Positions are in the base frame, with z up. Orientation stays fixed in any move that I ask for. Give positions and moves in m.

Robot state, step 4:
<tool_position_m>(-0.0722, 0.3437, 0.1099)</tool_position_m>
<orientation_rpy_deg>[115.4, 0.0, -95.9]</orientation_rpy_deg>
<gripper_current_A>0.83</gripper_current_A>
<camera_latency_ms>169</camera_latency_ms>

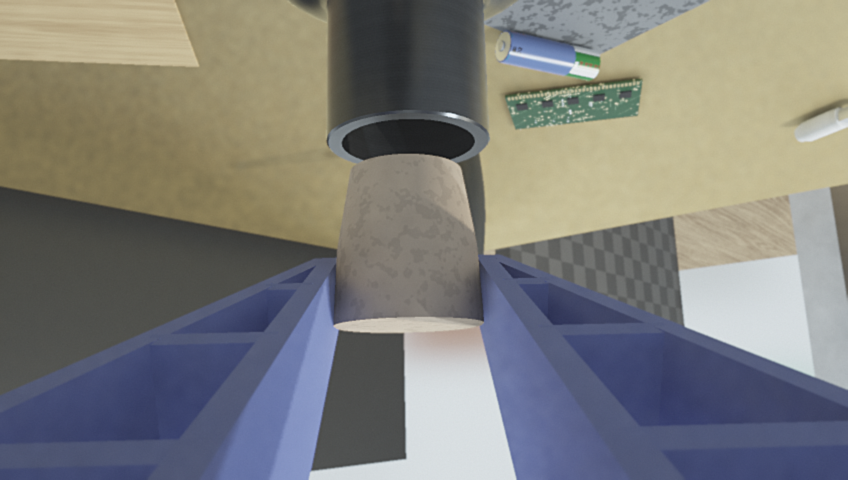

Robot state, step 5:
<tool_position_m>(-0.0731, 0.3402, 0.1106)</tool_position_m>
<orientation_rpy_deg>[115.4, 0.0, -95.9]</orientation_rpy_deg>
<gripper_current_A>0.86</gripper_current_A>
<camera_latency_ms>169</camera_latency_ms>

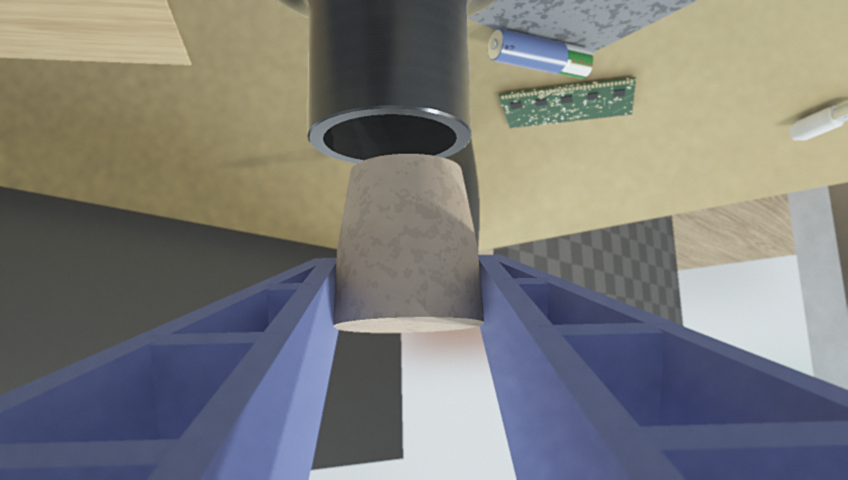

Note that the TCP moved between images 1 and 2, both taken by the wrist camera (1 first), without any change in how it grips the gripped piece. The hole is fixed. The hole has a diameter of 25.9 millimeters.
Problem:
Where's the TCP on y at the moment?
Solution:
0.3402

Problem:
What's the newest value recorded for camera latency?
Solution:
169 ms

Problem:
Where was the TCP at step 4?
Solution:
(-0.0722, 0.3437, 0.1099)
